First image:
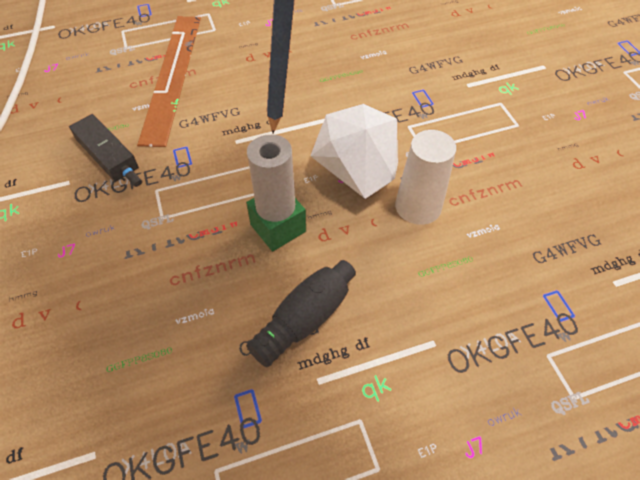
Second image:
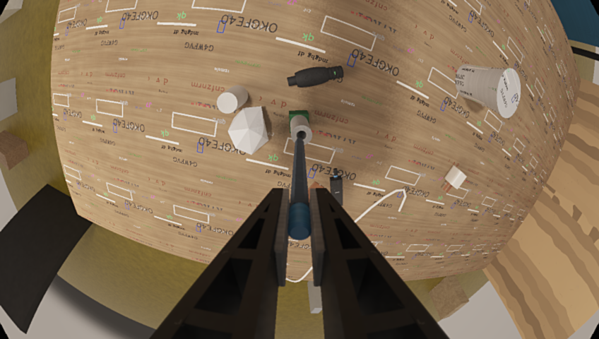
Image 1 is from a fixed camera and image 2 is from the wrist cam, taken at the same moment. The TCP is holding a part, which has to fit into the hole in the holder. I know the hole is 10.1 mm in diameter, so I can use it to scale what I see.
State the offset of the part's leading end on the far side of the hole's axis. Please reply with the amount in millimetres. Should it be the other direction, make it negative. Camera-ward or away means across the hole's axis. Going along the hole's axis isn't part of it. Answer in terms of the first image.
1.3
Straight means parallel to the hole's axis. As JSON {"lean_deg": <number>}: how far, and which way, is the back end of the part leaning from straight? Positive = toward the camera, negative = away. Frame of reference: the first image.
{"lean_deg": 6}
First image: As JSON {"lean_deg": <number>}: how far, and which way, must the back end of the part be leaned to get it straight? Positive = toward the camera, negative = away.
{"lean_deg": -6}
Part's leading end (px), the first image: (273, 133)
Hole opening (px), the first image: (269, 150)
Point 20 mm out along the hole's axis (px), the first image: (265, 119)
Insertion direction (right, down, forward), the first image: [0.01, 0.56, 0.83]
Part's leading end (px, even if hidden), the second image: (299, 138)
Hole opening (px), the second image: (301, 135)
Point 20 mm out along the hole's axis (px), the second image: (303, 142)
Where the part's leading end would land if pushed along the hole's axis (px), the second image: (298, 135)
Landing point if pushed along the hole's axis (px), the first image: (274, 147)
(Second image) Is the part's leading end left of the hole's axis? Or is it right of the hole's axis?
Left
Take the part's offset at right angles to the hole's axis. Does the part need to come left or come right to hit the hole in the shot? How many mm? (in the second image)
Right, 2.8 mm
